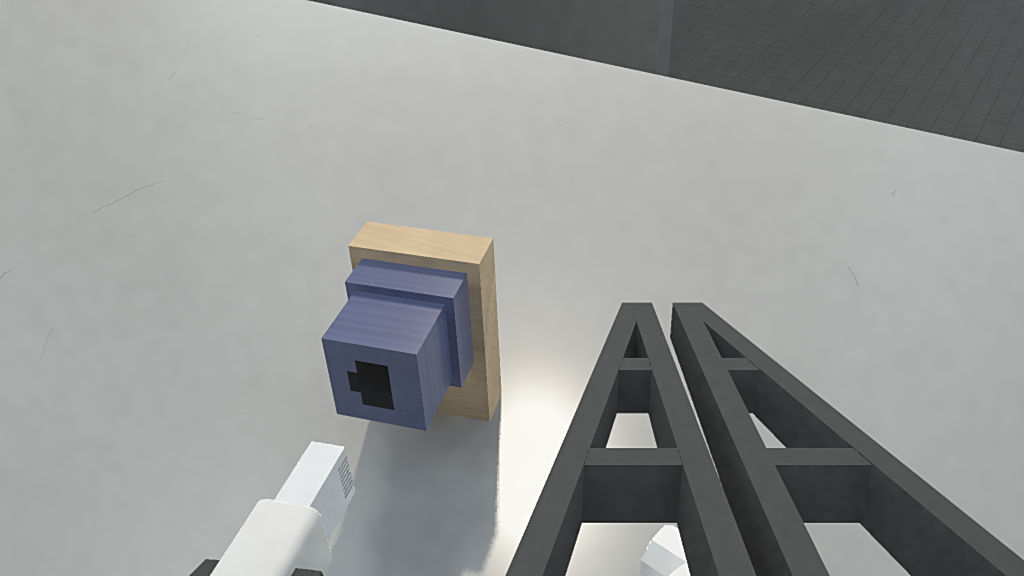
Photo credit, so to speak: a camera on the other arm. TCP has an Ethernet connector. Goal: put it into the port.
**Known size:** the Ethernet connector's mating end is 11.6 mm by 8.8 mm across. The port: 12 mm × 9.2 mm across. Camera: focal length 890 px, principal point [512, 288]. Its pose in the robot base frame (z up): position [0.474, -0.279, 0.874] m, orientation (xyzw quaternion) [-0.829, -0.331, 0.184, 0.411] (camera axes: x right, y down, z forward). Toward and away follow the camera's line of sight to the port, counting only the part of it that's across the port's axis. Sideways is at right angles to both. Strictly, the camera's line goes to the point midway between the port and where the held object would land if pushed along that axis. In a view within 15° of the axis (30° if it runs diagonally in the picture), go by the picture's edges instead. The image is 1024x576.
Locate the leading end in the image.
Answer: [334, 465]
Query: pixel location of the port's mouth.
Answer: [374, 385]
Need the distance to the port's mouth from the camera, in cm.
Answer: 18.1 cm
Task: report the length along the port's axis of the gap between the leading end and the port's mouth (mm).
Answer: 19.7 mm
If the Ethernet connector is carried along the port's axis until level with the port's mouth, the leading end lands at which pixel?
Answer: [376, 394]
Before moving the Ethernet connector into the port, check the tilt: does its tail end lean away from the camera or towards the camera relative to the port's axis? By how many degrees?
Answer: towards, 1°
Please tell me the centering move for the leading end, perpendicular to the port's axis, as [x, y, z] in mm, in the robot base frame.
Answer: [0.0, 0.0, 2.3]
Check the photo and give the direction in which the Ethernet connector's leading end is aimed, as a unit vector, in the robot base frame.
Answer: [-0.48, 0.88, -0.02]
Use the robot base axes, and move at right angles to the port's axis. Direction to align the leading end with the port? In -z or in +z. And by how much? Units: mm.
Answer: +z, 2.3 mm
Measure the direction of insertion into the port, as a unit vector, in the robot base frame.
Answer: [-0.47, 0.88, 0.00]
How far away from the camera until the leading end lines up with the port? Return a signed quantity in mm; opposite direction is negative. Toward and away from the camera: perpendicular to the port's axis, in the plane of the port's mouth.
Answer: -2.0
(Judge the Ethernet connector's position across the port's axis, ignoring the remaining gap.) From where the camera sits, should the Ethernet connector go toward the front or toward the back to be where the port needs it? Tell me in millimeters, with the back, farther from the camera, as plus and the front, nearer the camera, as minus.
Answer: -2.0 mm
